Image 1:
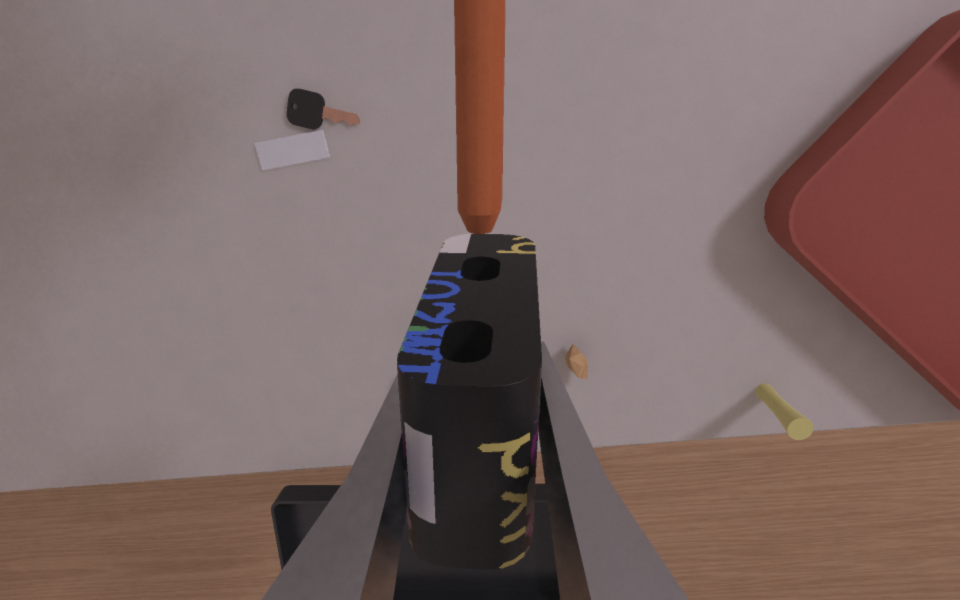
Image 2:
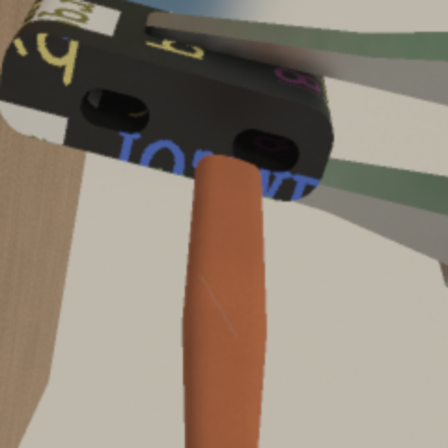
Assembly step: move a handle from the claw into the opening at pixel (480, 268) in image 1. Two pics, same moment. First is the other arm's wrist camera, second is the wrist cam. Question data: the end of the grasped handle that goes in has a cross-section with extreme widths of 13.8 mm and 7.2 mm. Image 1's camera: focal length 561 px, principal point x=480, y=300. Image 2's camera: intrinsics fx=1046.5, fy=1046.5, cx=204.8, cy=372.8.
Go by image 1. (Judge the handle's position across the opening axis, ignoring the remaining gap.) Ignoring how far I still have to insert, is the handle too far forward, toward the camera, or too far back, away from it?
It's too far forward.
